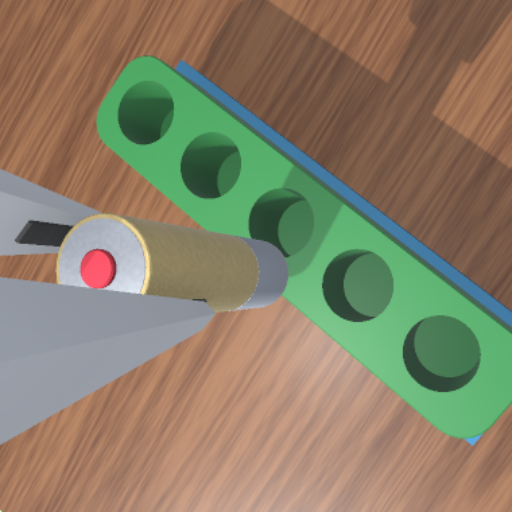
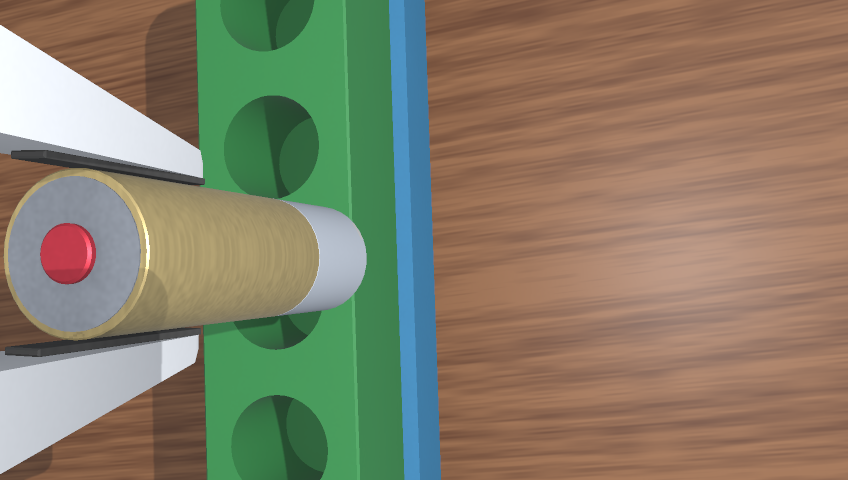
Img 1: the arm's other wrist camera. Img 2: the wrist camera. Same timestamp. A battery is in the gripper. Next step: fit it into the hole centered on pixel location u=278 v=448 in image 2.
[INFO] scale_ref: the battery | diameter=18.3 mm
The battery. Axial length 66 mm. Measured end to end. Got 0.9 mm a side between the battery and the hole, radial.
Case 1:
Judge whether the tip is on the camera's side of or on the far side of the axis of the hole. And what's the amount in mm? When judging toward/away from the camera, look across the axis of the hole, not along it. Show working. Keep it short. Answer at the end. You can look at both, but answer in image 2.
Image 2: tip at (318, 258), hole at (278, 448)
Image 1: tip at (257, 273), hole at (210, 165)
Let g be the gap along the axis, d the offset away from image 2's camera, and s the offset downward in image 2
s ≈ -31.9 mm
In image 2 it looks -18.5 mm out along the axis: 0.47 g + 0.87 d + 0.17 s = -18.5
In image 1 it looks 22.2 mm across the axis (down is positive): -1.0 d - 0.06 s = 22.2
Solving: g = 9.7 mm, d = -20.3 mm
Answer: Camera's side, 20.3 mm

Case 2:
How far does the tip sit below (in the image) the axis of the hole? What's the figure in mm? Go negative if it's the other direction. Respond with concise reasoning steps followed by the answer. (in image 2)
Tip at (318, 258), hole at (278, 448)
Gap along the axis ≈ 9.7 mm
Pushed straight in, it lands at (339, 259)
Its miss has a component of 170.6 px up in the image
Scale that way ≈ 5.35 px/mm
Offset = 170.6 / 5.35 = 31.9 mm
Answer: -31.9
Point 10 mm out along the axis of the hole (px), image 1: (193, 158)
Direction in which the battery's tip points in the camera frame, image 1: [0.29, 0.03, 0.96]
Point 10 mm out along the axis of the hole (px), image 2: (253, 459)
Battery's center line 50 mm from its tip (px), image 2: (154, 255)
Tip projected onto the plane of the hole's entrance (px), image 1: (270, 274)
